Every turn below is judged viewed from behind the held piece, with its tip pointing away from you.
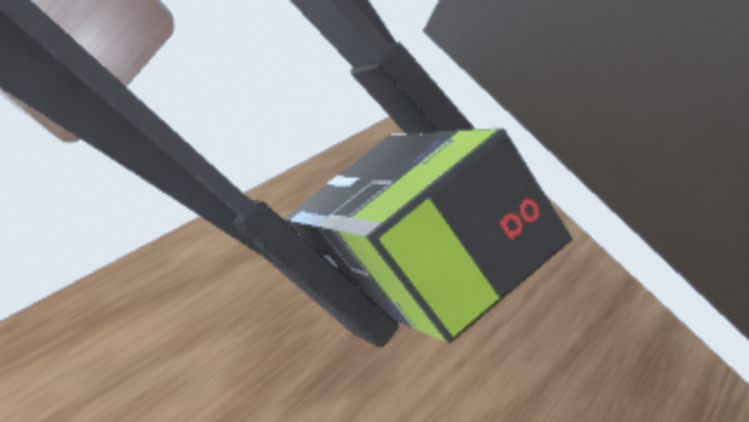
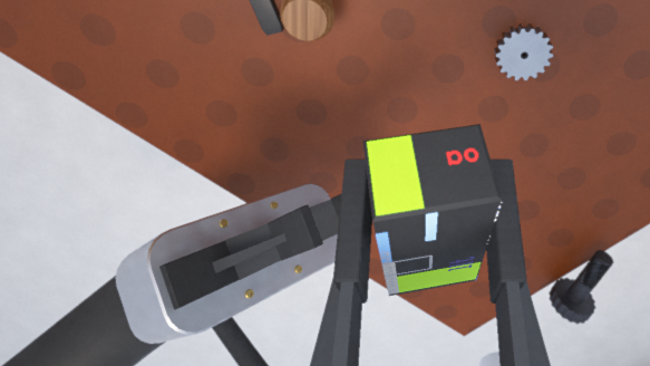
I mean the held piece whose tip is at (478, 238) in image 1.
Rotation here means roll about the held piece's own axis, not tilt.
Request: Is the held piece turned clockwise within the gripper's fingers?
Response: No
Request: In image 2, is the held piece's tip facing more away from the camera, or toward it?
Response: Away
